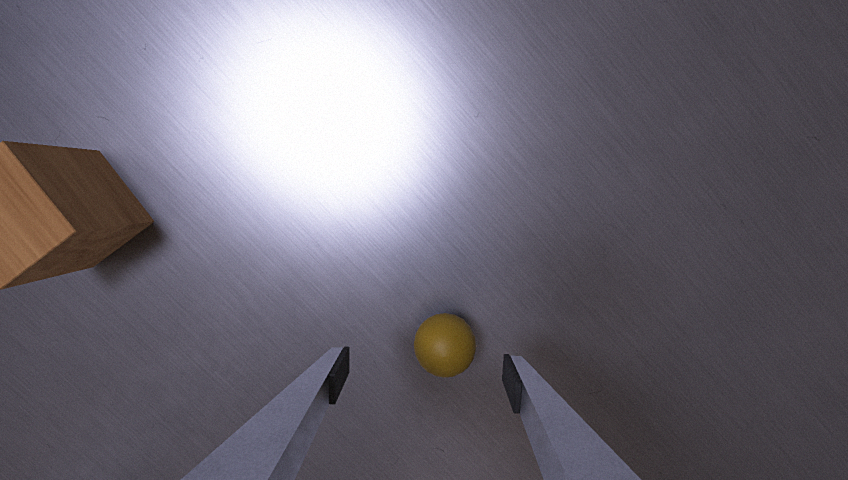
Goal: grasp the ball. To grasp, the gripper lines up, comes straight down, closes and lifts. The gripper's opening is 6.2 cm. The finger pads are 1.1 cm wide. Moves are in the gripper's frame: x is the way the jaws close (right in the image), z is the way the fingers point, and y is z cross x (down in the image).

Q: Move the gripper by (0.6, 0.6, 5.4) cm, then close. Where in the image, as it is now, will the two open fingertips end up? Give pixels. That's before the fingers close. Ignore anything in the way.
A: (382, 324) and (494, 329)

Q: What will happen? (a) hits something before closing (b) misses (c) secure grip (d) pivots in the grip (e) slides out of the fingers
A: c
